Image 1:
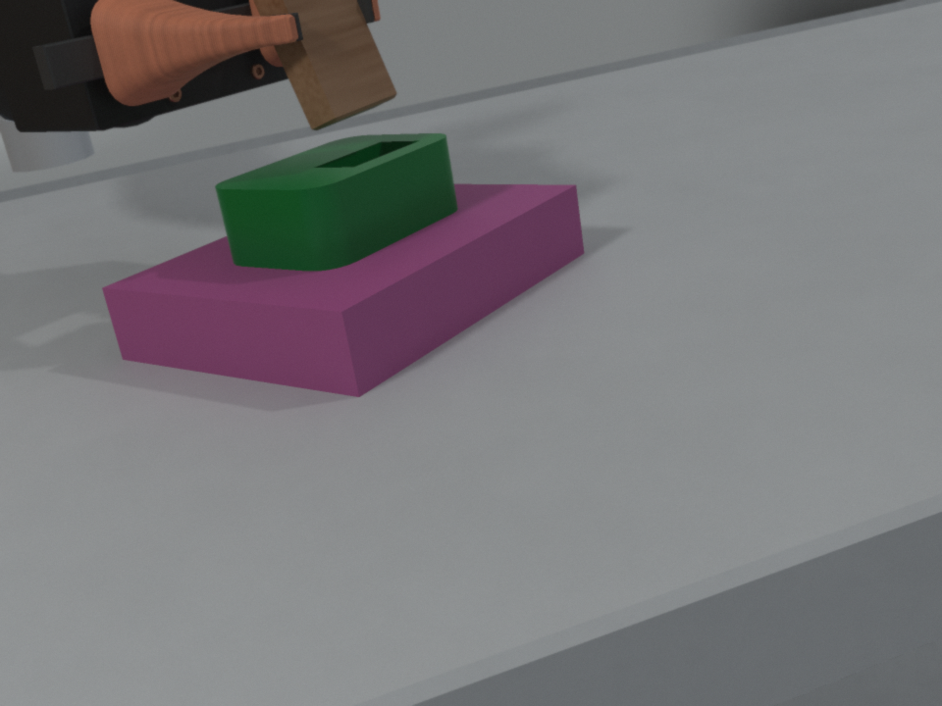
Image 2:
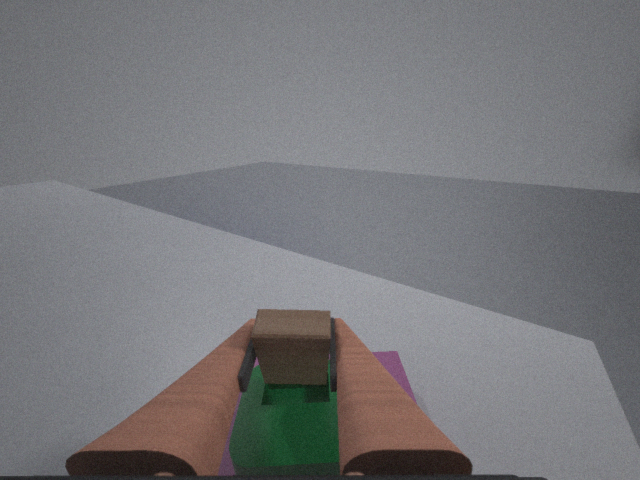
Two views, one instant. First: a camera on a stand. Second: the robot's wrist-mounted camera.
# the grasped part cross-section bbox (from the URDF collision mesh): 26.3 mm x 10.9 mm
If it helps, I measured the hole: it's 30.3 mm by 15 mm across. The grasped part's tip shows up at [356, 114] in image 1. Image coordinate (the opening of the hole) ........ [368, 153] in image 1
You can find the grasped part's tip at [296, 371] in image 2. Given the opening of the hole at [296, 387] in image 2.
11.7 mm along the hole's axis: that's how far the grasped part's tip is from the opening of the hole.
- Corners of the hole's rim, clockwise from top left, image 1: [313, 167], [381, 141], [419, 140], [353, 167]
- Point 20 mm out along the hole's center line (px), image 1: [354, 84]
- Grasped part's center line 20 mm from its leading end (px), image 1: [326, 47]
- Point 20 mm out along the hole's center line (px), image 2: [294, 356]
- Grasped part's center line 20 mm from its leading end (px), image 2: [294, 350]
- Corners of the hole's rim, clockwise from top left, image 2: [266, 374], [328, 371], [330, 401], [261, 405]
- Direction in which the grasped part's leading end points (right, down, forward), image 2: [-0.03, 0.77, 0.64]
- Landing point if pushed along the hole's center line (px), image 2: [298, 389]
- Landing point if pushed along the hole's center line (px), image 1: [364, 154]
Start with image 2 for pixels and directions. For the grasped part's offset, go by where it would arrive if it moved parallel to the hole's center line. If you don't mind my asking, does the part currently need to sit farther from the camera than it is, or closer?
farther
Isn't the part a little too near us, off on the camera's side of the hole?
Yes
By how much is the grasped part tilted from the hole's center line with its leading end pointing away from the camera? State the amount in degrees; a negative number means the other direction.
17
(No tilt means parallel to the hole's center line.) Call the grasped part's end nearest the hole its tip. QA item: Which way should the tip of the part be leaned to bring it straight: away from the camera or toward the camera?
The tip should be leaned 17° toward the camera.
